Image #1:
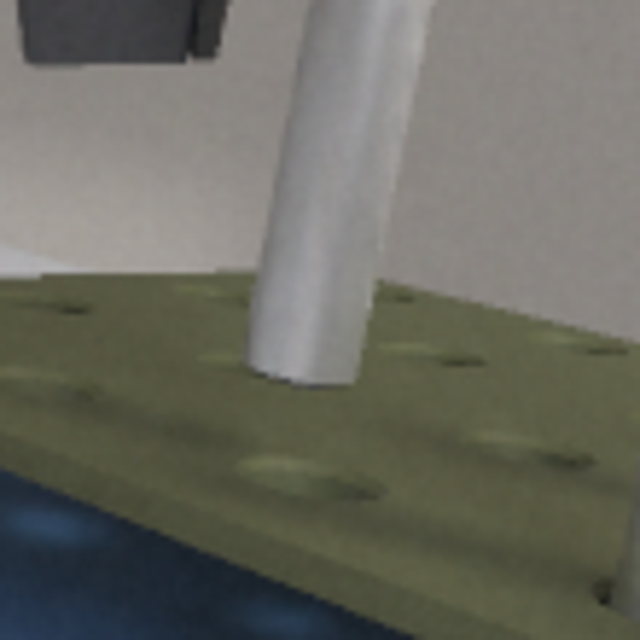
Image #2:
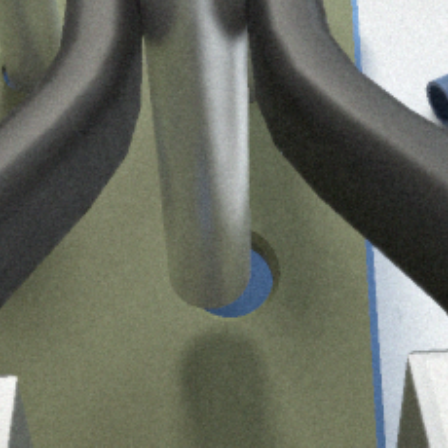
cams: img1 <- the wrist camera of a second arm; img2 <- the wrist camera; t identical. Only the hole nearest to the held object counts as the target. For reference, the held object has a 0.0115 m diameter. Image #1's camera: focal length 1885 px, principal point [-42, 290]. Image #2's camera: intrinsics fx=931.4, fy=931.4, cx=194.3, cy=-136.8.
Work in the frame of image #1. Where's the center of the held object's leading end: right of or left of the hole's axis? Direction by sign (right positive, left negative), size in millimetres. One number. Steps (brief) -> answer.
Tip at [296, 375], hole at [311, 478]
Gap along the axis ≈ 8.9 mm
Pushed straight in, it lands at [282, 461]
Its miss has a component of 30.8 px left
Scale that way ≈ 10.31 px/mm
Offset = 30.8 / 10.31 = 3.0 mm
Final answer: -3.0
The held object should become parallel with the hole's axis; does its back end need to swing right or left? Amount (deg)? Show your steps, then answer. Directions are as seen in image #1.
Tip at [296, 375]
30 mm back along its center line: [355, 76]
If it were straight, that would be at [345, 74]
The difference has a component of 10.5 px right
At about 10.53 px/mm, that's 10.5 / 10.53 = 1.0 mm
Its back end leans asin(1.0 / 30) = 2° that way, so its tip points left
Final answer: Left, 2°
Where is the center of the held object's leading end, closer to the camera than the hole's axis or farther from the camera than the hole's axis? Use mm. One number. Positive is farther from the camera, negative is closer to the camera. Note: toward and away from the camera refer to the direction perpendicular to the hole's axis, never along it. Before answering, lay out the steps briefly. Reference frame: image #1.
Image #1: tip at [296, 375], hole at [311, 478]
Image #2: tip at [209, 272], hole at [229, 271]
Let g be the gap along the axis, d the offset away from image #1's camera, and s the offset to the right in image #1
s ≈ -3.0 mm
In image #1 it looks 9.8 mm out along the axis: 0.97 g + 0.23 d = 9.8
In image #2 it looks -2.8 mm across the axis (right is positive): -0.86 d - 0.5 s = -2.8
Solving: g = 8.9 mm, d = 5.0 mm
Final answer: +5.0
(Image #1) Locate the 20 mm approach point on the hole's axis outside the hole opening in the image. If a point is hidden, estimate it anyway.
[344, 277]
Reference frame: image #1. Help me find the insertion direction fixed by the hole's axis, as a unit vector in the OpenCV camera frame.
[-0.13, 0.98, 0.17]
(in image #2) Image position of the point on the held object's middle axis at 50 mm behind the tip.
[193, 11]
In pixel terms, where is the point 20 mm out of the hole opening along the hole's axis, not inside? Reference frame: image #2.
[226, 193]
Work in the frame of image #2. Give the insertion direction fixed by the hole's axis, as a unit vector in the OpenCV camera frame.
[0.04, 0.80, 0.60]
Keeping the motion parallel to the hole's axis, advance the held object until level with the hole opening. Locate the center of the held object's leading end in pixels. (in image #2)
[211, 304]
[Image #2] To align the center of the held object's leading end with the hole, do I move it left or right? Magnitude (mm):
Right, 2.9 mm
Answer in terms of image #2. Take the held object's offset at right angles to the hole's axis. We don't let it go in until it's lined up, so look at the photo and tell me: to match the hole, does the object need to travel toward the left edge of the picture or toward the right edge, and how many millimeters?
Toward the right edge, 2.9 mm
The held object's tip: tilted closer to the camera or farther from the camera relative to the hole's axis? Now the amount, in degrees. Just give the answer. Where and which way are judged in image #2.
Closer, 2°
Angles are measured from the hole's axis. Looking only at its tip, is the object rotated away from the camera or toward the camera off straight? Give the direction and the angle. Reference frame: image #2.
Toward the camera, 2°
